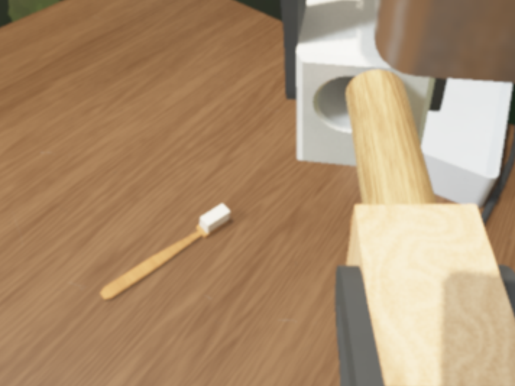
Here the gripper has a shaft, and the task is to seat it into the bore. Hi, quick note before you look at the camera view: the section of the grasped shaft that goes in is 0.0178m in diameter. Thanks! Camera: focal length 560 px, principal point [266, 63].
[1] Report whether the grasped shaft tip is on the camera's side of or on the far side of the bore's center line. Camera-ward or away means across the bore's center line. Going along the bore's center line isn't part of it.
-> Camera's side
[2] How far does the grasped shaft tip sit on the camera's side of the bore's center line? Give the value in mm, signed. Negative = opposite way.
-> 8
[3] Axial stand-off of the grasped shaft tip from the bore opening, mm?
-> 2 mm
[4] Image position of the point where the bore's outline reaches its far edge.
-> [350, 129]
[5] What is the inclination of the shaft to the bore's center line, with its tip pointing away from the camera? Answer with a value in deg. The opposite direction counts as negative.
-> -1
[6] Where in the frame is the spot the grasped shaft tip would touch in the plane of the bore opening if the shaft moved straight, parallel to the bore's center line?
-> [375, 88]
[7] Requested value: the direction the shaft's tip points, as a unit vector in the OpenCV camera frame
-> [0.01, -0.64, 0.77]
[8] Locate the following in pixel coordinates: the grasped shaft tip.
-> [375, 91]
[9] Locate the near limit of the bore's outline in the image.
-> [352, 79]
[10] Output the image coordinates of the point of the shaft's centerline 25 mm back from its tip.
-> [388, 154]
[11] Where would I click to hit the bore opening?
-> [351, 105]
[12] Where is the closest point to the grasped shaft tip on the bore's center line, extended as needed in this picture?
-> [350, 108]
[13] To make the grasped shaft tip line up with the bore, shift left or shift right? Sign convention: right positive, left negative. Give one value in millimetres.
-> -7
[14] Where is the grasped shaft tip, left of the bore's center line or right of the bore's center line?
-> Right
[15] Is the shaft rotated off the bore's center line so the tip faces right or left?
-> Left
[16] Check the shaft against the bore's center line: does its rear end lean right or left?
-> Right
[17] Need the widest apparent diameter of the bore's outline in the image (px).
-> 70
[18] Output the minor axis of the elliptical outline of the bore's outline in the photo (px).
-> 50
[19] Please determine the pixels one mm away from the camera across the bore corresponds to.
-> 2.3
